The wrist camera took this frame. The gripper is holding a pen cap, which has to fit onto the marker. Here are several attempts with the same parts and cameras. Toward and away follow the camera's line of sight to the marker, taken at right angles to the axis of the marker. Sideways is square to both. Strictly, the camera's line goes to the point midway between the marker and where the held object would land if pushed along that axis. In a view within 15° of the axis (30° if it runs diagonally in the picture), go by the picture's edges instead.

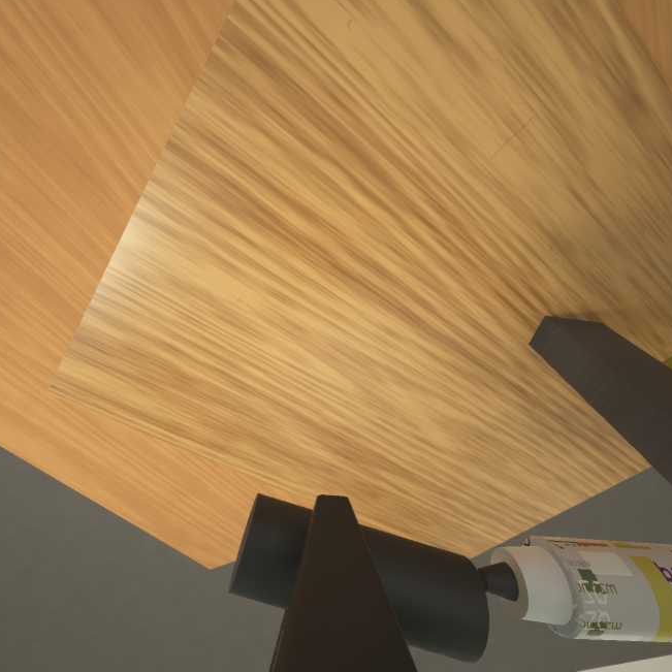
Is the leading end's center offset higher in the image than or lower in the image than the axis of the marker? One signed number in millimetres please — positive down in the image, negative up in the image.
5
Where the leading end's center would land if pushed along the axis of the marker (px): (488, 605)
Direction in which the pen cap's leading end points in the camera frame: [0.95, 0.31, 0.04]

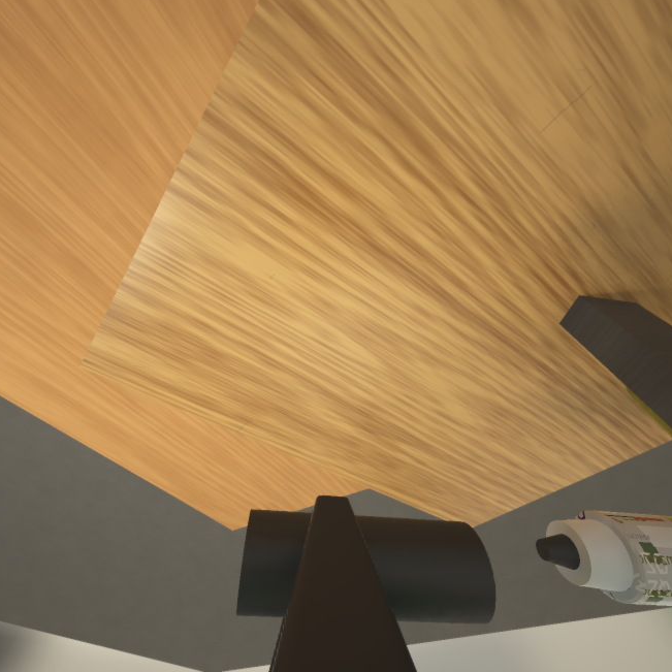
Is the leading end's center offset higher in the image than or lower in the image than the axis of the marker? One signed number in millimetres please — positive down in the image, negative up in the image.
5
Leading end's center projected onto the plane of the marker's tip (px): (555, 573)
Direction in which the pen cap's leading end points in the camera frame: [0.99, 0.11, 0.07]

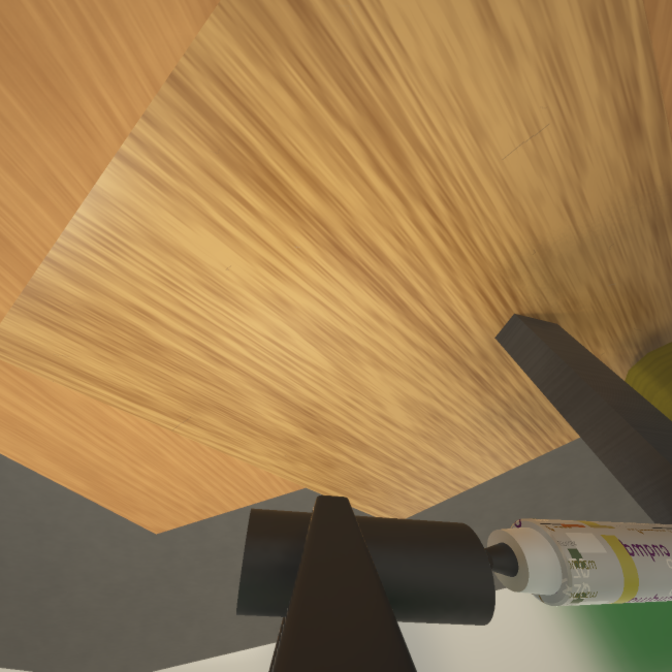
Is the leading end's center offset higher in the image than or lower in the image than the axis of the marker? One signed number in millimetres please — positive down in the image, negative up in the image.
2
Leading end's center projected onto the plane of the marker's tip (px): (509, 569)
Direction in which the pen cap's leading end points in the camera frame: [0.99, 0.12, 0.08]

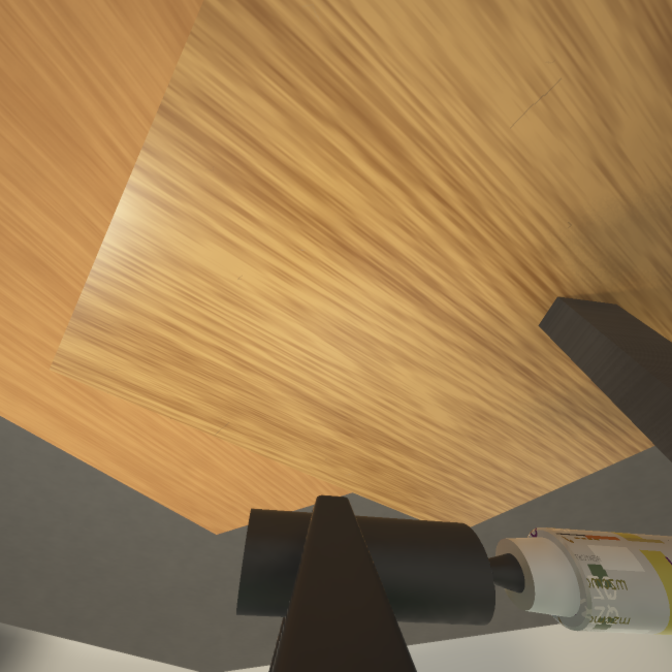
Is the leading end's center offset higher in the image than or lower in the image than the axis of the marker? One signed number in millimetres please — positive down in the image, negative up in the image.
0
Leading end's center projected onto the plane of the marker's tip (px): (487, 571)
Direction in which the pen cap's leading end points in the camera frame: [0.99, 0.12, 0.08]

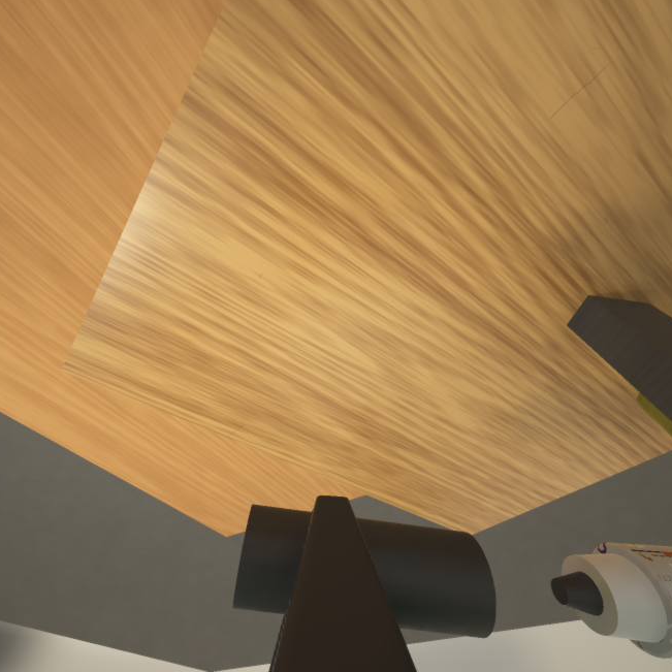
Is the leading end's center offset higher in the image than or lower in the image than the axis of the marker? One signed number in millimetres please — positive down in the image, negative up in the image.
-1
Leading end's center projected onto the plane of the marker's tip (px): (539, 584)
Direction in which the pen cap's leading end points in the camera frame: [0.99, 0.15, 0.03]

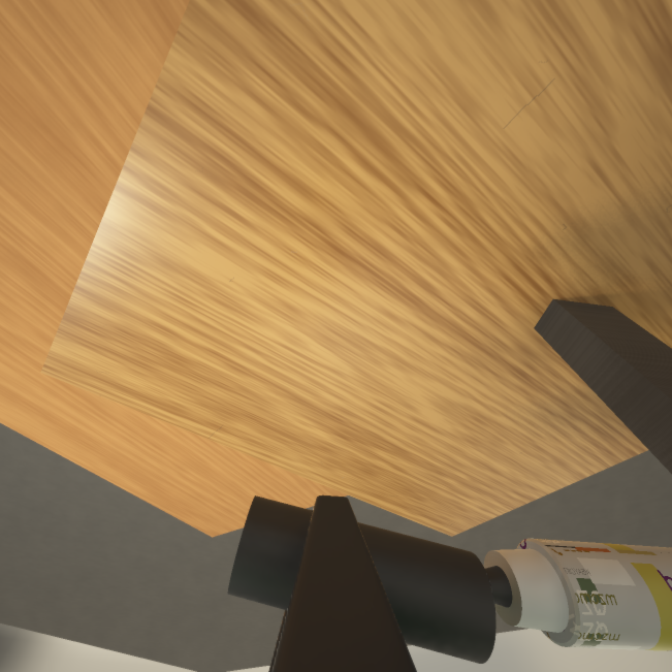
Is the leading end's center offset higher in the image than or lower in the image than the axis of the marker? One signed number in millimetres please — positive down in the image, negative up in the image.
3
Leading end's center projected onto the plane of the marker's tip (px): (479, 603)
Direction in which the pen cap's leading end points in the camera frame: [0.97, 0.22, -0.05]

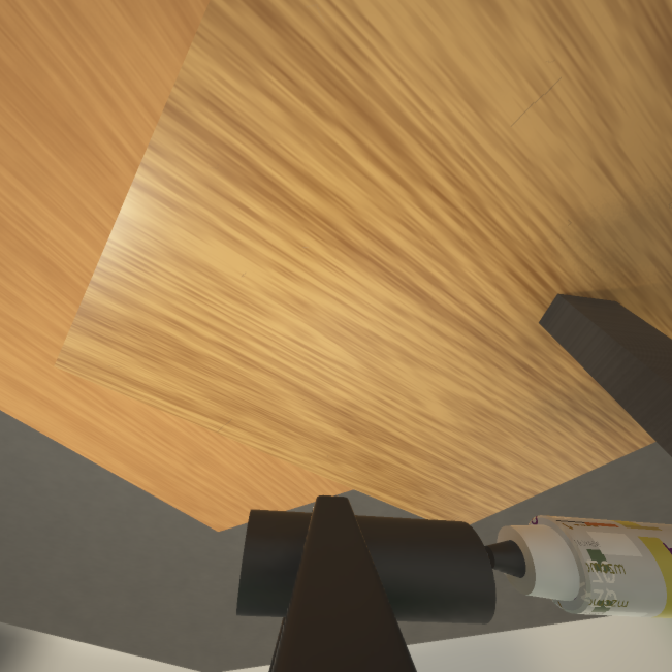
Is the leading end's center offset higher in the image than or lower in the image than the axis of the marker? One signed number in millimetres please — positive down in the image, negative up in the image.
3
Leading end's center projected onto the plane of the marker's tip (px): (493, 570)
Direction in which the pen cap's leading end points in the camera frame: [0.99, 0.11, 0.07]
